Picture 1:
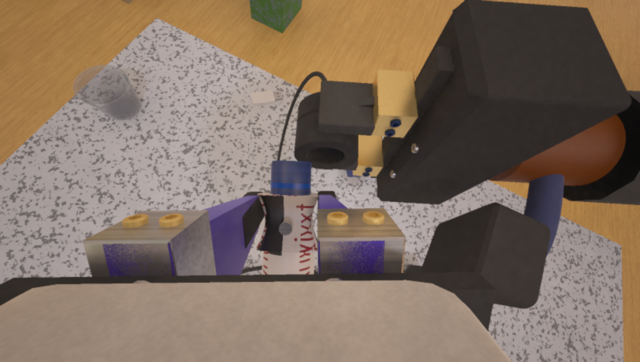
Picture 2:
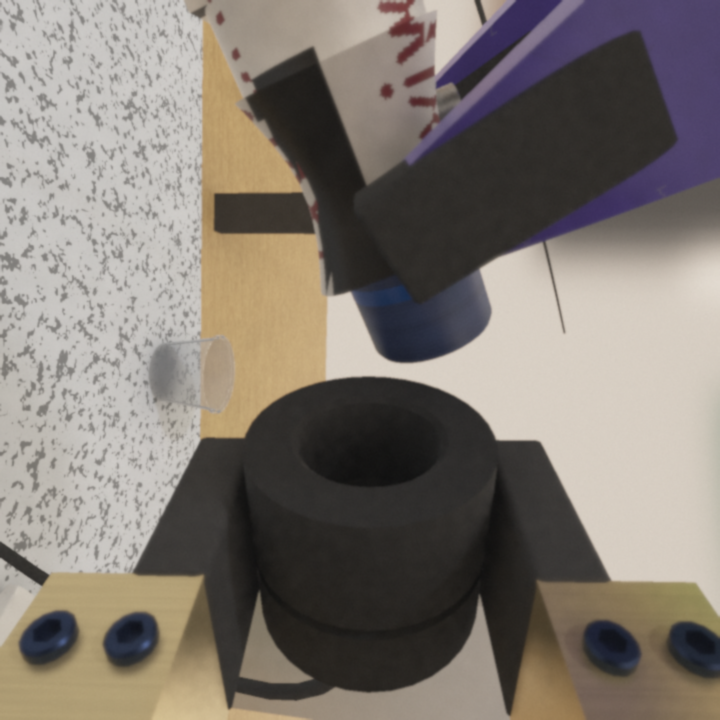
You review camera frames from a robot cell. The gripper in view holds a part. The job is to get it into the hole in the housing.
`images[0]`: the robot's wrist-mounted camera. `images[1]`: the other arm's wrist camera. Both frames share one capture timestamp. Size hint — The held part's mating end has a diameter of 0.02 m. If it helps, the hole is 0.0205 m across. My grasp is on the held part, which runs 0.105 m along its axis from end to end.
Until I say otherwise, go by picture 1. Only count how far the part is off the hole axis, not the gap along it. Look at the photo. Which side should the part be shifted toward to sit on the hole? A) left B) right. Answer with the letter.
B
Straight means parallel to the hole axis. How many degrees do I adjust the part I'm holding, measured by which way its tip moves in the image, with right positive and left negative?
2°
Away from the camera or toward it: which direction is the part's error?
Toward the camera.
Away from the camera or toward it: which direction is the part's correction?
Away from the camera.
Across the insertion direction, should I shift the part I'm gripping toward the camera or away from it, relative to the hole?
I should shift it away from the camera.
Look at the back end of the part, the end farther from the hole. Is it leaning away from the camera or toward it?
Away
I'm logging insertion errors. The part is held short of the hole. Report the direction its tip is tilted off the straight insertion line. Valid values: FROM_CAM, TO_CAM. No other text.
TO_CAM
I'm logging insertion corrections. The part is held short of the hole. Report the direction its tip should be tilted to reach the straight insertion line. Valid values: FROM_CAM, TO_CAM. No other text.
FROM_CAM
